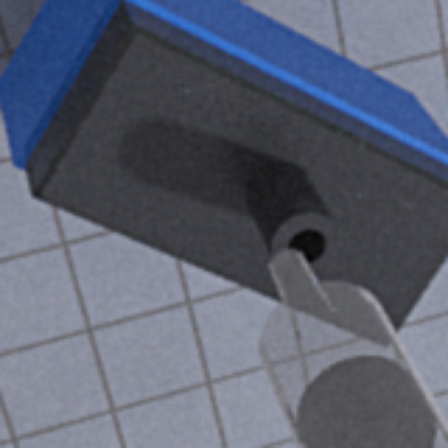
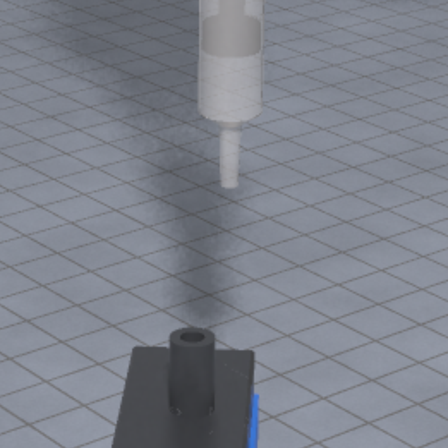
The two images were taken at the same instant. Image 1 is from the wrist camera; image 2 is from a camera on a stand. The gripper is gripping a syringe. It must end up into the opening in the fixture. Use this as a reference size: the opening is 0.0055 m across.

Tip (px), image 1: (287, 264)
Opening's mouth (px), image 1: (307, 246)
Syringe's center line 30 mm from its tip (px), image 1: (354, 401)
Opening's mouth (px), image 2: (192, 337)
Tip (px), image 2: (229, 184)
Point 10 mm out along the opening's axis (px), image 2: (192, 295)
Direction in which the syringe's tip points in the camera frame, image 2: [0.00, 0.93, 0.37]
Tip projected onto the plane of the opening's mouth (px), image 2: (227, 308)
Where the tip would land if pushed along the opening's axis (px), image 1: (235, 159)
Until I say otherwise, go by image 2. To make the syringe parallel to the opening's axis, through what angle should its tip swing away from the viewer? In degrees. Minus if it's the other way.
0
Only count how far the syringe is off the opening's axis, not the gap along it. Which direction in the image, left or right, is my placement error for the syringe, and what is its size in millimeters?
Right, 7.8 mm
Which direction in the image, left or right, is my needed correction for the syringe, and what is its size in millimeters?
Left, 7.8 mm
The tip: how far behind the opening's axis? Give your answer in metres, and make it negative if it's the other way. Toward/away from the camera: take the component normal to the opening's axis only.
0.0154
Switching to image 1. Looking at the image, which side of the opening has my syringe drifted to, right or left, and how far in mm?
Left, 3.3 mm
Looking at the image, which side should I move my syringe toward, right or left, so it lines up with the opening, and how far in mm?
Right, 3.3 mm
